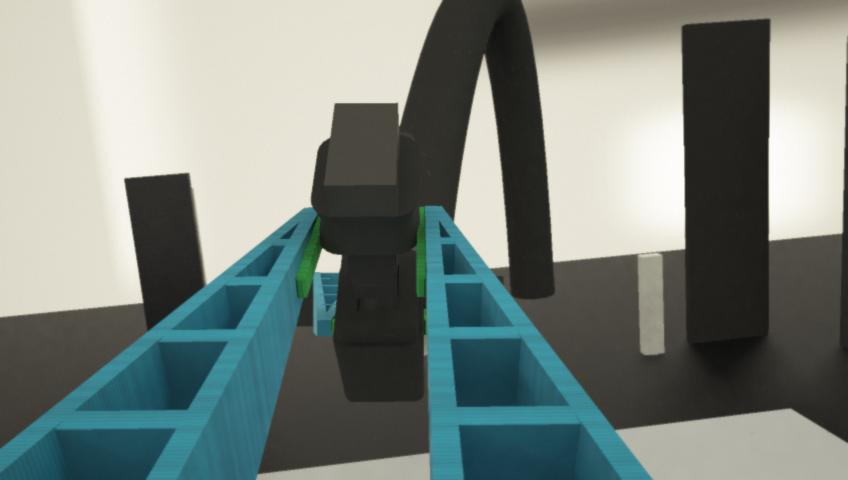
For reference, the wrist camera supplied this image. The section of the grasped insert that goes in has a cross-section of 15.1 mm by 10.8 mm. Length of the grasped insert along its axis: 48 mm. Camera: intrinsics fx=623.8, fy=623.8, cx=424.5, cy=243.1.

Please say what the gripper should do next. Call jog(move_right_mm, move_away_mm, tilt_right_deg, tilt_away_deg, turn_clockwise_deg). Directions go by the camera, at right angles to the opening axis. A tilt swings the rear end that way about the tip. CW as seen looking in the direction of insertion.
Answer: jog(0.0, 0.0, 0, 0, 0)

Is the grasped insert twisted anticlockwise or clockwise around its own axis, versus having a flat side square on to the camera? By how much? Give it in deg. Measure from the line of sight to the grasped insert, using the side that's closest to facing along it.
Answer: 7° clockwise
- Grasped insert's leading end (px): (377, 276)
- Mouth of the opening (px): (378, 287)
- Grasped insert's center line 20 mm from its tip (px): (372, 227)
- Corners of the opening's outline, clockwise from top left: (359, 265), (398, 265), (397, 310), (356, 311)
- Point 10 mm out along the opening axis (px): (376, 265)
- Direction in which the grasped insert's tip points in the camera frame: [0.00, 0.63, 0.77]
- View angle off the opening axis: 36°
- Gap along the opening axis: 5 mm
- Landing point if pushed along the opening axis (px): (378, 287)
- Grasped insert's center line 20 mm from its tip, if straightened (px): (372, 227)
